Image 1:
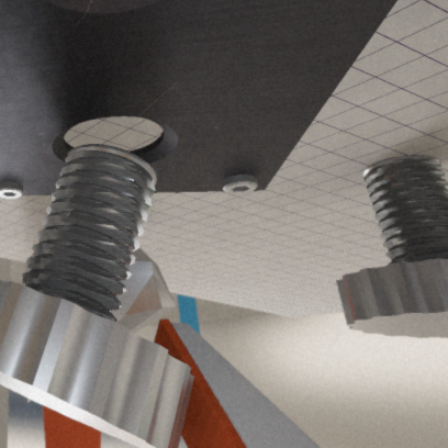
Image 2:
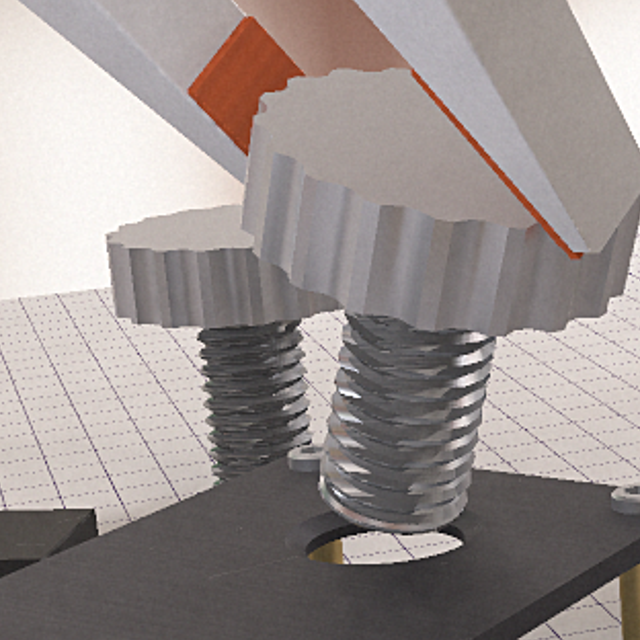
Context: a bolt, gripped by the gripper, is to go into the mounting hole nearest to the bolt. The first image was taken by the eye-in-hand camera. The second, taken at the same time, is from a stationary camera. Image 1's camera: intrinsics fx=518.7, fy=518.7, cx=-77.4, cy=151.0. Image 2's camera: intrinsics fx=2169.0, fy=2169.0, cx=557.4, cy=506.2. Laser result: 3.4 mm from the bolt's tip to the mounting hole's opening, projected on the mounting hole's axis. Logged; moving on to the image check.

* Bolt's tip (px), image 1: (111, 166)
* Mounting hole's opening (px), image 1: (112, 146)
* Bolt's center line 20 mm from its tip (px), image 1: (76, 270)
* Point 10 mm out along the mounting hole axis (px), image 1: (116, 198)
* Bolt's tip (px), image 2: (390, 497)
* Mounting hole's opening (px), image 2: (383, 531)
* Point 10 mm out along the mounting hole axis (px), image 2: (375, 440)
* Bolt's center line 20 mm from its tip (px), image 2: (420, 329)
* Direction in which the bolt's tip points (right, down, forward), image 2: [-0.19, 0.85, 0.50]
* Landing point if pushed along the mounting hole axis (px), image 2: (393, 528)
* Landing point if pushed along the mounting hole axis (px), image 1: (110, 149)
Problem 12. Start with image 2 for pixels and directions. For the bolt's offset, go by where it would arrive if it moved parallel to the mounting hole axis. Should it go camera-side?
Yes.
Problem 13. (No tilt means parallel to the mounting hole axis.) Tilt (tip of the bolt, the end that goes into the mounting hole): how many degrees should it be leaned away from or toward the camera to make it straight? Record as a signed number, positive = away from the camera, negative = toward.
-14°
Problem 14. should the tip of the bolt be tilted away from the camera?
no
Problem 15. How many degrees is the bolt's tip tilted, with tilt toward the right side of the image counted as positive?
-13°
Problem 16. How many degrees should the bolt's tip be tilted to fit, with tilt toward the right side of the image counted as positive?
13°
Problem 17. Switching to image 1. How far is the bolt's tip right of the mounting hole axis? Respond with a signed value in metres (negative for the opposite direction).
-0.0005
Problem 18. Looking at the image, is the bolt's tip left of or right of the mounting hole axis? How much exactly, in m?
0.0005 m left
